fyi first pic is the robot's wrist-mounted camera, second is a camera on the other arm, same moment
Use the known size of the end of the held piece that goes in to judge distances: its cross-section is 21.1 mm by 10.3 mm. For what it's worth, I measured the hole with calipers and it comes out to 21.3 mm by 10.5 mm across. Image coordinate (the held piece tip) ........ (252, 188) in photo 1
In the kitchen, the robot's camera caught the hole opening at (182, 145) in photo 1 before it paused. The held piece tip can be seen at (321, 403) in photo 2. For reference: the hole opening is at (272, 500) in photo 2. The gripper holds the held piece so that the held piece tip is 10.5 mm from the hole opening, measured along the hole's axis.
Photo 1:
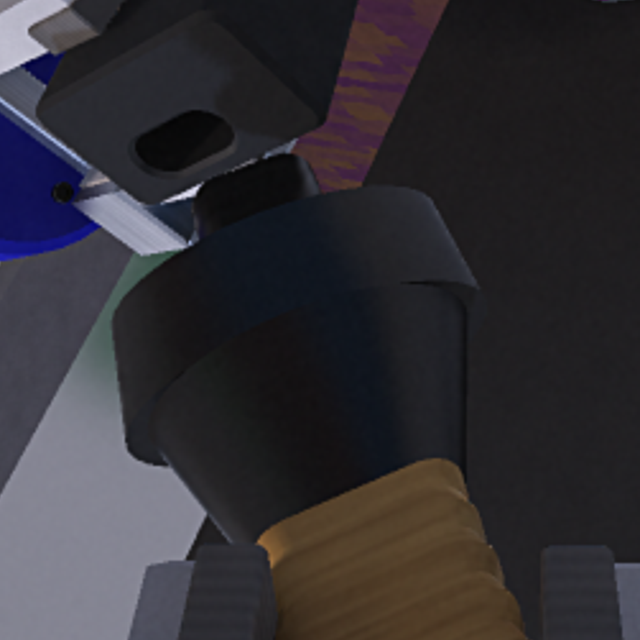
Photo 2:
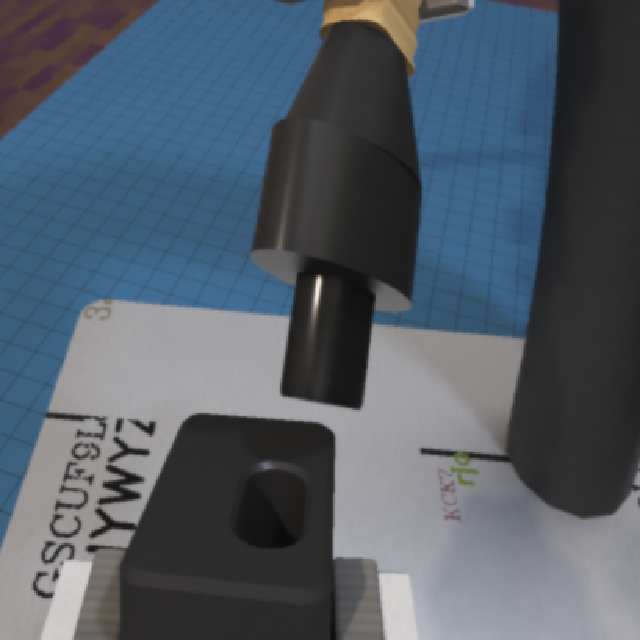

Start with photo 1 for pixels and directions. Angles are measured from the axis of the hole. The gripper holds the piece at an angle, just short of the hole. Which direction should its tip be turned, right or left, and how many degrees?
Right, 19 degrees
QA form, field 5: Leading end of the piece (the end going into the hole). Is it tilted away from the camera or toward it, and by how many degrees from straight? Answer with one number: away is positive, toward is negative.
22°
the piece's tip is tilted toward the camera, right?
no
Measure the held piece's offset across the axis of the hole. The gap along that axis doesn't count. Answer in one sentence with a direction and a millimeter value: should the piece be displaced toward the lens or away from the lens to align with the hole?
It should be displaced 8.0 mm away from the lens.
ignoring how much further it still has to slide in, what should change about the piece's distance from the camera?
make it farther
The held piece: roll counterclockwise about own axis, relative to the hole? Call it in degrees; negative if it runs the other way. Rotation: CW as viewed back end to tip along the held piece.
-27
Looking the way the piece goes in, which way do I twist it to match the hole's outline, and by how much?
Counterclockwise, 27°
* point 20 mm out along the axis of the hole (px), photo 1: (147, 235)
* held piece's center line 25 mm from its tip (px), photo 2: (339, 267)
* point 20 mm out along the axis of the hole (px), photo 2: (275, 387)
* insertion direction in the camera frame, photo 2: [-0.02, 0.98, 0.19]
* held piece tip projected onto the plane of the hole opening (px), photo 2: (319, 457)
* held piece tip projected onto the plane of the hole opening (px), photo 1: (266, 142)
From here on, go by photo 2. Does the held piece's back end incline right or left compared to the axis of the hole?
right
